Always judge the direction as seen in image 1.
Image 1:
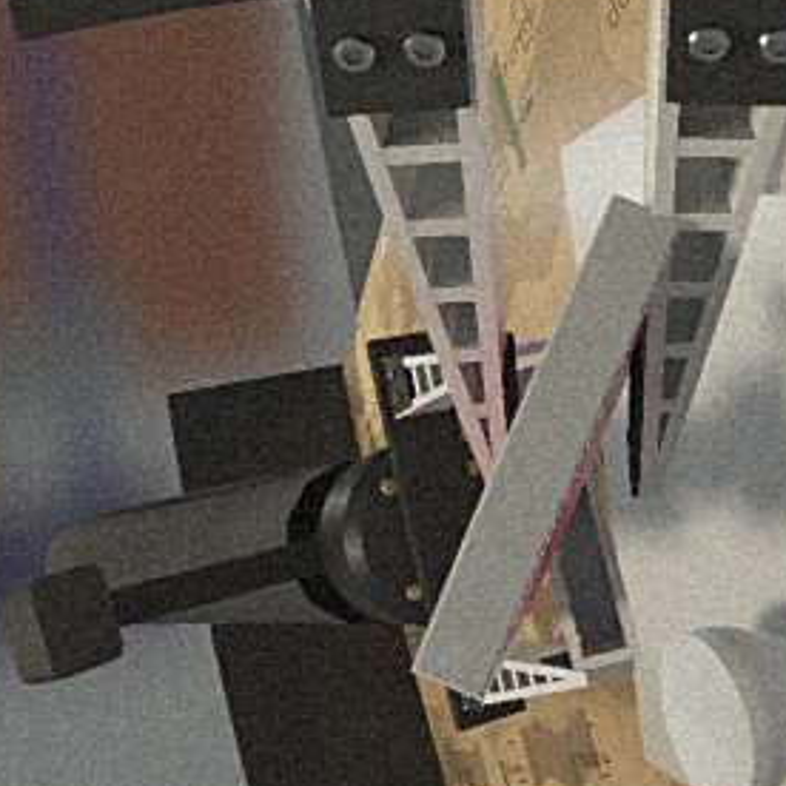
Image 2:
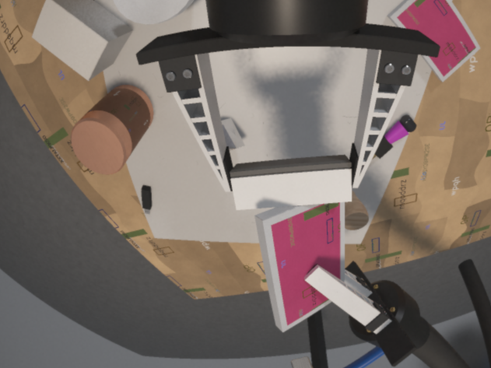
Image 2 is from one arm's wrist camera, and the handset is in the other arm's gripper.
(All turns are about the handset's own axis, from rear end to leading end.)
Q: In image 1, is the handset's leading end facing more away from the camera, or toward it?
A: away

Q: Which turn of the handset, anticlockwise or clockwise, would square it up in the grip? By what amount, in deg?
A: 23.9° anticlockwise
